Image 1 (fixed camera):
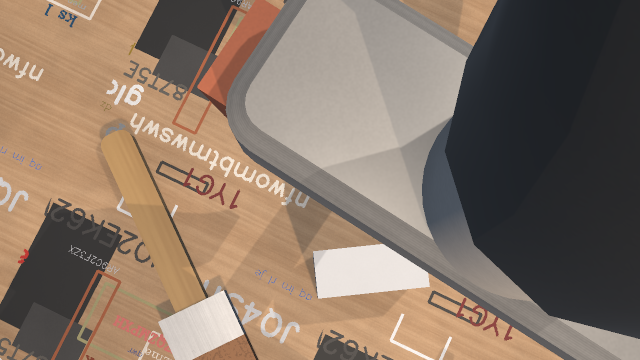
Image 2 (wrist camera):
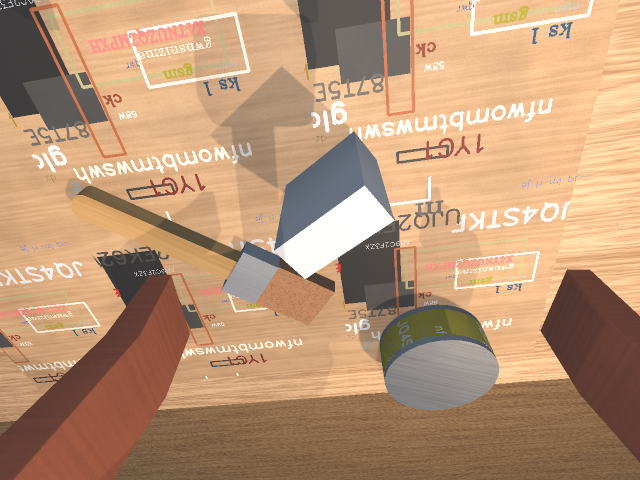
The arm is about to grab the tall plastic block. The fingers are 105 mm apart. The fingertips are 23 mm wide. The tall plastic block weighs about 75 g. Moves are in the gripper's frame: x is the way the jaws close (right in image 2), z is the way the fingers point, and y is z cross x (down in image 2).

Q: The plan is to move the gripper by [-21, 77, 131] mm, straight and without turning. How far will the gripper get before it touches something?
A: About 144 mm
